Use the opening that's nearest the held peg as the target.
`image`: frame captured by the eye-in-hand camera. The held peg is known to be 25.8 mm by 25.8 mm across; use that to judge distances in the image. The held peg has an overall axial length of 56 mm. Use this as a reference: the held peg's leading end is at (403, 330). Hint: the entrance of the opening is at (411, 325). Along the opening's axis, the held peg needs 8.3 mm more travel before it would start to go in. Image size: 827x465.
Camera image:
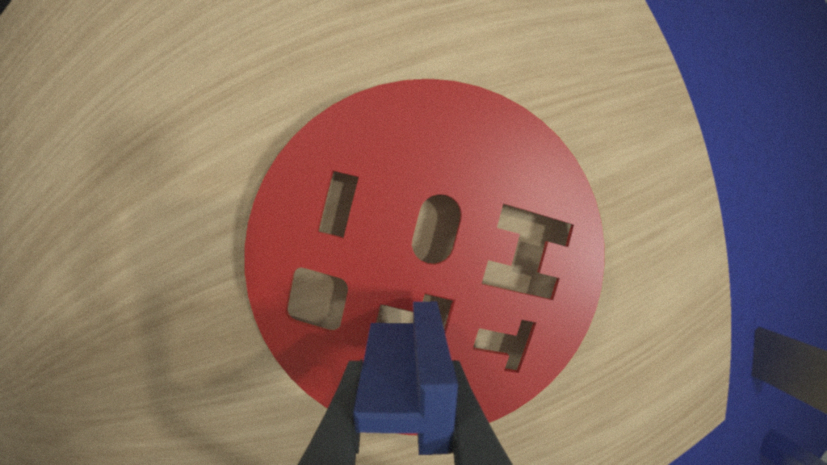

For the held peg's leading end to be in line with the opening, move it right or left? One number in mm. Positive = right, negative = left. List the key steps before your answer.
Leading end at (403, 330), opening at (411, 325)
Gap along the axis ≈ 8.3 mm
Pushed straight in, it lands at (403, 323)
Its miss has a component of 7.8 px left
Scale that way ≈ 2.36 px/mm
Offset = 7.8 / 2.36 = 3.3 mm
=> 3.3
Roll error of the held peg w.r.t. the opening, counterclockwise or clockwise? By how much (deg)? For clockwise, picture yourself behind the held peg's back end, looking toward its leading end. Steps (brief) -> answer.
Across its leading end, its midline runs from (374, 329) to (432, 329)
Matched to the opening, that would run from (375, 323) to (431, 336)
So it's rolled about 14° counterclockwise
=> counterclockwise, 14°
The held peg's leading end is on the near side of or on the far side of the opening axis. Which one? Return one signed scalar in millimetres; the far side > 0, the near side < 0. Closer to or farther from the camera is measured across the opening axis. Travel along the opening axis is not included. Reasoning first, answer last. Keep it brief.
Leading end at (403, 330), opening at (411, 325)
Gap along the axis ≈ 8.3 mm
Pushed straight in, it lands at (403, 323)
Its miss has a component of 2.4 px to the near side
Scale that way ≈ 2.21 px/mm
Offset = 2.4 / 2.21 = 1.1 mm
=> -1.1
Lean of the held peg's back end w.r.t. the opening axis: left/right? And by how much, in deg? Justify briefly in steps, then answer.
Leading end at (403, 330)
50 mm back along its center line: (404, 411)
If it were straight, that would be at (405, 393)
The difference has a component of 1.8 px left
At about 3.76 px/mm, that's 1.8 / 3.76 = 0.5 mm
Its back end leans asin(0.5 / 50) = 1° that way, so its leading end points right
=> left, 1°
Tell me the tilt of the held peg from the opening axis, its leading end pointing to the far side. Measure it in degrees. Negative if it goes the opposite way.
-7
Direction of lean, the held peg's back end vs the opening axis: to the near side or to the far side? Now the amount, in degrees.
far side, 7°
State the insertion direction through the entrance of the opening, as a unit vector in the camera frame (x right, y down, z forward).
[-0.03, -0.07, 1.00]
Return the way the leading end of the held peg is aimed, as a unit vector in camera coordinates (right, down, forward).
[-0.03, -0.18, 0.98]
